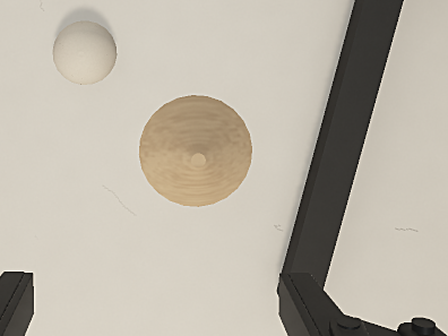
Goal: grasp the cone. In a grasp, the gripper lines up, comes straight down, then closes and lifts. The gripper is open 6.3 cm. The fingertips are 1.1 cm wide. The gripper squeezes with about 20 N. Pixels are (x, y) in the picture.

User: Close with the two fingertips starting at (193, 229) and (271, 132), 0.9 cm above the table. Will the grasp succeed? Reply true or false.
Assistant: false
